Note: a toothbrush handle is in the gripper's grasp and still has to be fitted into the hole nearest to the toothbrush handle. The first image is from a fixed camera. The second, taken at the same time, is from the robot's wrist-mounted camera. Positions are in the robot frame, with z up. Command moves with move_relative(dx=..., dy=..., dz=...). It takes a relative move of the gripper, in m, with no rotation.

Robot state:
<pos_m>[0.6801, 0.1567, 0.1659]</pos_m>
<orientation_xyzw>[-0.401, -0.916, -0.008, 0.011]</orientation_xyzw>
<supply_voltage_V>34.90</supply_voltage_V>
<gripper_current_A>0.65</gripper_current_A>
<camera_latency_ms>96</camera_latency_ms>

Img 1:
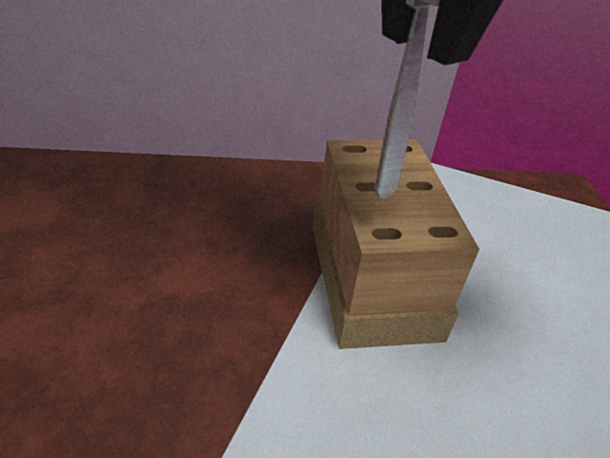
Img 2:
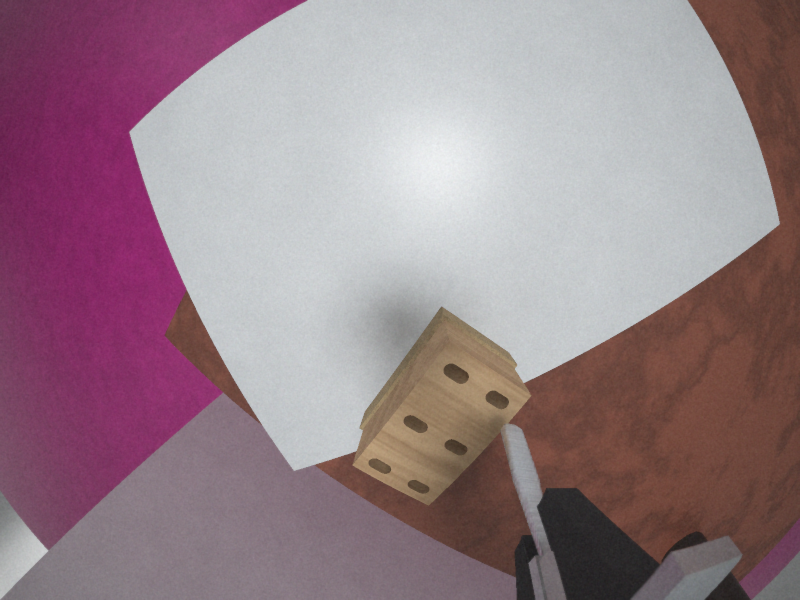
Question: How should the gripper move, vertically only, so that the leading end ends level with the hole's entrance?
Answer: move_relative(dx=0.0000, dy=0.0000, dz=-0.0200)
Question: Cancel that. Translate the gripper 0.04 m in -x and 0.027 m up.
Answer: move_relative(dx=-0.0400, dy=0.0000, dz=0.0270)
